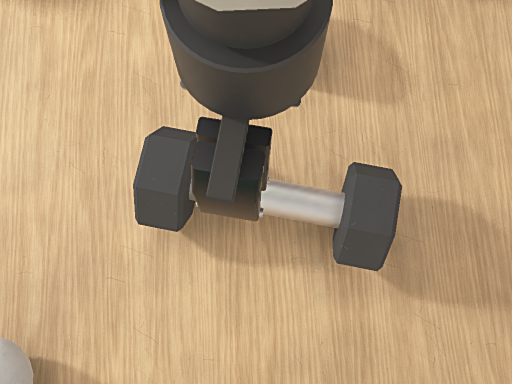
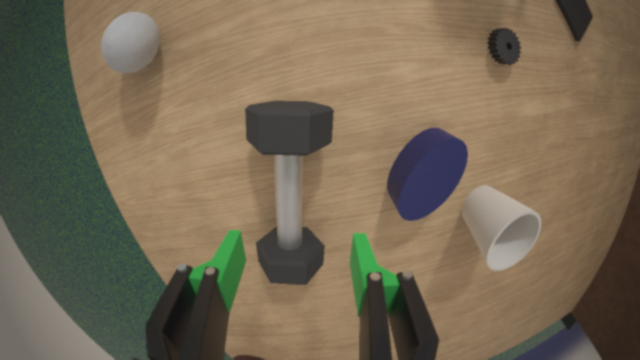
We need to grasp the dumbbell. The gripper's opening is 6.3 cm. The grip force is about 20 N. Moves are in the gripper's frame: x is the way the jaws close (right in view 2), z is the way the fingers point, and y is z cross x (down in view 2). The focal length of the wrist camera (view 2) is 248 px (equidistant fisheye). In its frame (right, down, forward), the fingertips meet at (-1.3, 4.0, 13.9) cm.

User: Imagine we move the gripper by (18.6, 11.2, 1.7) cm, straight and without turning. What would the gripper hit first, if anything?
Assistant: Nothing
